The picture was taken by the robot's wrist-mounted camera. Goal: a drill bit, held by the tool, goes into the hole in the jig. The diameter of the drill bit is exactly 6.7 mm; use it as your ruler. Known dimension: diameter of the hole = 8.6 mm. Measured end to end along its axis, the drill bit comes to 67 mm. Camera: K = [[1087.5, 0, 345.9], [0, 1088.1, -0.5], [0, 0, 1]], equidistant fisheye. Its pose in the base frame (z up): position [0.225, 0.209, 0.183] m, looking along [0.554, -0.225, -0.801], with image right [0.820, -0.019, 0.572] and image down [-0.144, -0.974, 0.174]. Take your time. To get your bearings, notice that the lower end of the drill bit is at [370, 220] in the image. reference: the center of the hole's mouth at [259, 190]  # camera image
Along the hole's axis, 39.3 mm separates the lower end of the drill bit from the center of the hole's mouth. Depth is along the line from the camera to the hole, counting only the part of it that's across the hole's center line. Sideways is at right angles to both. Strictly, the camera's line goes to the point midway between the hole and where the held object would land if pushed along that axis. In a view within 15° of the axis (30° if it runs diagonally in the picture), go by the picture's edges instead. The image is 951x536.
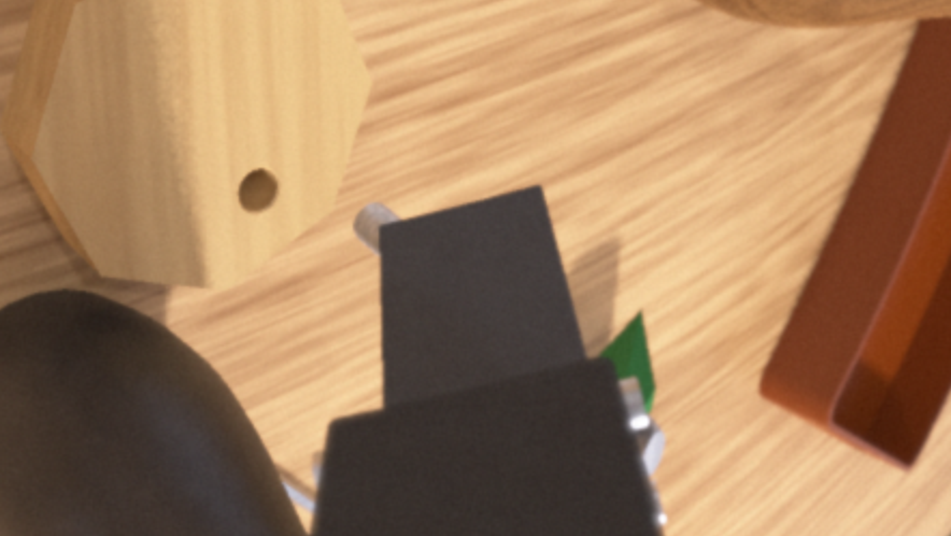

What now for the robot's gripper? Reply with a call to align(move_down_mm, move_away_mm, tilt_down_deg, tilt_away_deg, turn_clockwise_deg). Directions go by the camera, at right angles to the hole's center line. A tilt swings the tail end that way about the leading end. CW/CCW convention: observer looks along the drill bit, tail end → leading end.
align(5.2, 7.7, -7, 5, 0)
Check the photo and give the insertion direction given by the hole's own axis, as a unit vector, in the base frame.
[0.00, 0.00, -1.00]
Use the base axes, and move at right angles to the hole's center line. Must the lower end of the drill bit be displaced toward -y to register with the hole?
yes
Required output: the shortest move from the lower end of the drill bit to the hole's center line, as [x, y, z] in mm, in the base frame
[2.7, -8.9, 0.0]
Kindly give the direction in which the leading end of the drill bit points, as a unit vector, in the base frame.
[0.14, 0.05, -0.99]
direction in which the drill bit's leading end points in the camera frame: [-0.45, -0.24, 0.86]
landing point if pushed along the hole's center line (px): [244, 149]
